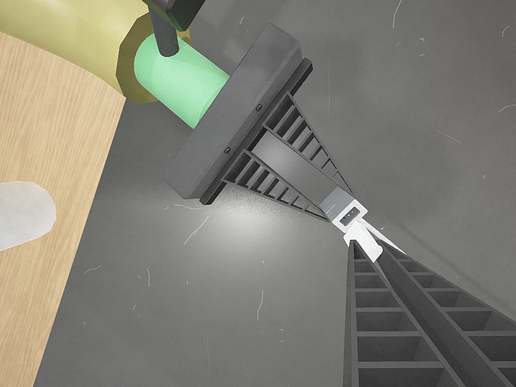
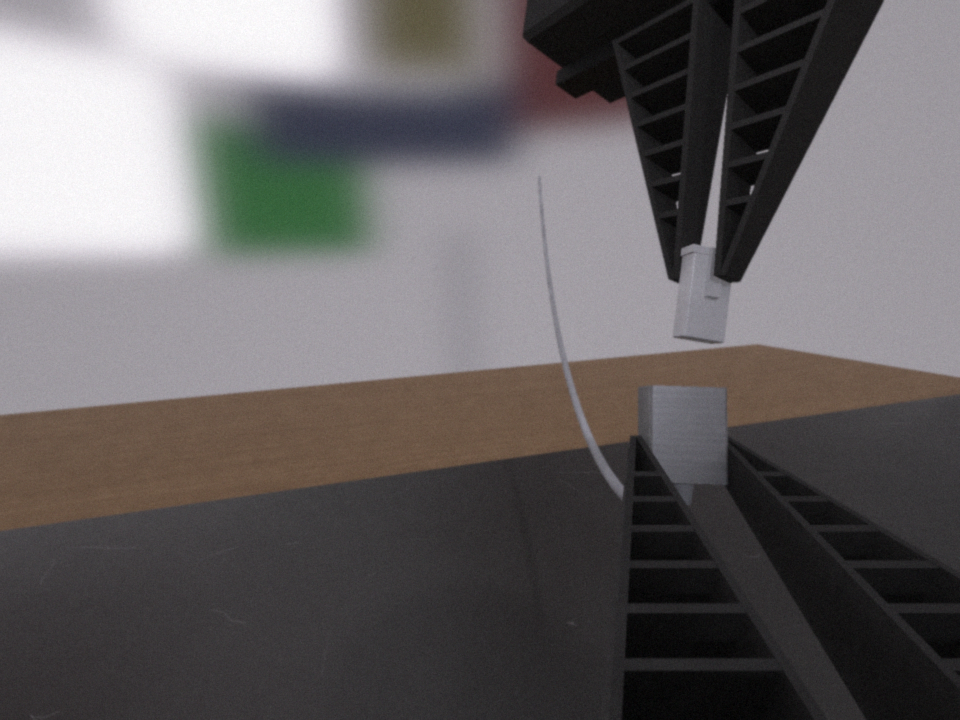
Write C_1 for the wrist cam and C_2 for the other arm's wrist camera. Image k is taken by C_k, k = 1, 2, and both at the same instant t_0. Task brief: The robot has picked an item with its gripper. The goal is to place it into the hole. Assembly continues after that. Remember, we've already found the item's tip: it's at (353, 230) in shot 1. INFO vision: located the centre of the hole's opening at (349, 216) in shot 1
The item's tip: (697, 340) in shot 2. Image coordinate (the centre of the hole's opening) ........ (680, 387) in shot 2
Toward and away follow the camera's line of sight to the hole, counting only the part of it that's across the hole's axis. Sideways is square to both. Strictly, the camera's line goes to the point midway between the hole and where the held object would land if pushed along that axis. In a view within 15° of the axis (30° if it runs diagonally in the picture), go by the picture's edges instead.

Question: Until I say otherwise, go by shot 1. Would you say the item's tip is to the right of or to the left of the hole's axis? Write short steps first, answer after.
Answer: Tip at (353, 230), hole at (349, 216)
Gap along the axis ≈ 12.5 mm
Pushed straight in, it lands at (343, 220)
Its miss has a component of 7.4 px to the left
Scale that way ≈ 1.71 px/mm
Offset = 7.4 / 1.71 = 4.3 mm
Answer: Left

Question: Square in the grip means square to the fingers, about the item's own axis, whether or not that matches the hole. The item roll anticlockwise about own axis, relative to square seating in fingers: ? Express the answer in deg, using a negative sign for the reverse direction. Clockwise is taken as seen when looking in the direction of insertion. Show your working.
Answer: Across its tip, its midline runs from (346, 239) to (359, 222)
Square in the fingers, that would run from (351, 240) to (354, 221)
So it's rolled about 27° clockwise
Answer: -27

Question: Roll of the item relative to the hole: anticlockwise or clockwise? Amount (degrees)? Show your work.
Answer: Across its tip, its midline runs from (346, 239) to (359, 222)
Matched to the hole, that would run from (344, 237) to (361, 223)
So it's rolled about 15° anticlockwise
Answer: 15 deg anticlockwise
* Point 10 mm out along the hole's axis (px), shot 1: (357, 224)
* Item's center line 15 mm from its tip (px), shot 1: (363, 246)
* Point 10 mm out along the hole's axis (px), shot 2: (680, 349)
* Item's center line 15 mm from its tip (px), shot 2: (704, 284)
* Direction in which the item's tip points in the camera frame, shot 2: [-0.14, 0.99, -0.03]
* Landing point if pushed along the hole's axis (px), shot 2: (698, 387)
